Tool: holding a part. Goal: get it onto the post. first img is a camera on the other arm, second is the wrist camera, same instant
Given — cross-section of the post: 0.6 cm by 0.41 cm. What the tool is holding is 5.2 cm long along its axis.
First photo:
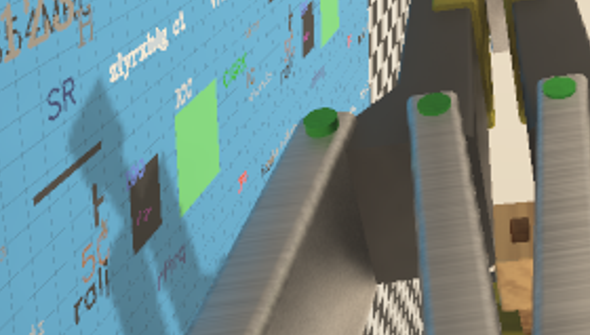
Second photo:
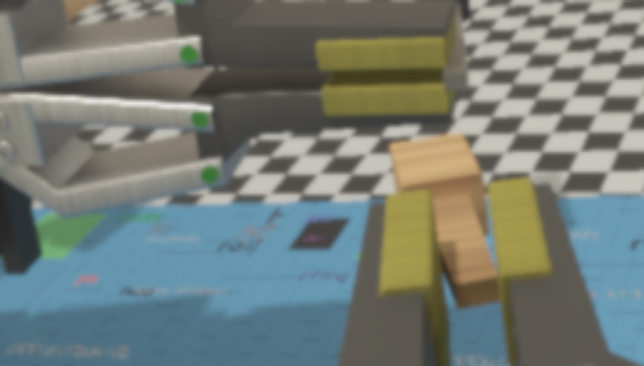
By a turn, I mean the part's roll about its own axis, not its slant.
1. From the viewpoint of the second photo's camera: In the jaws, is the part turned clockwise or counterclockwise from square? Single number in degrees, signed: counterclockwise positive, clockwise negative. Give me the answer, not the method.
0

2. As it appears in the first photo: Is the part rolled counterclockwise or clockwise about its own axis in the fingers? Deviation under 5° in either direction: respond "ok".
ok
